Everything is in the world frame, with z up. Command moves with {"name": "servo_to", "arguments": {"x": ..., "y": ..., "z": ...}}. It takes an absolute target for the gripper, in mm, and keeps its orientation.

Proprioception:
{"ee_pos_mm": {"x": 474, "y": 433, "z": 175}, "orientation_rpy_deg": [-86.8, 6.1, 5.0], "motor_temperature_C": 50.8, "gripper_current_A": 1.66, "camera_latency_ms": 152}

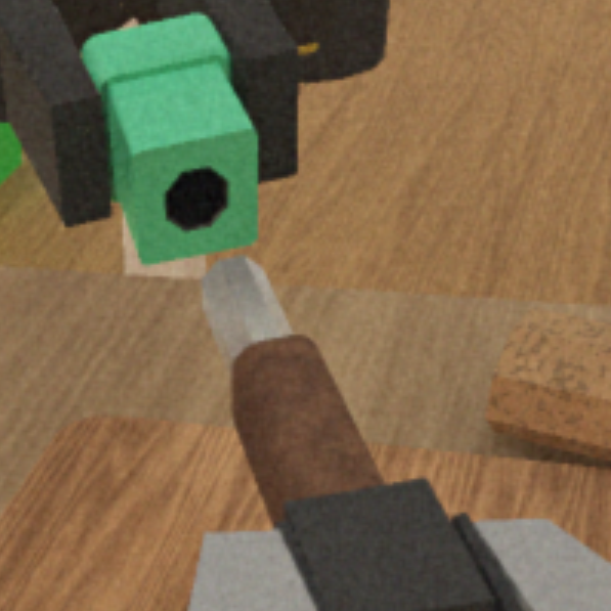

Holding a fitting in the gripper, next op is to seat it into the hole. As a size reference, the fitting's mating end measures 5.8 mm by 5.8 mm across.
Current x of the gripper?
474
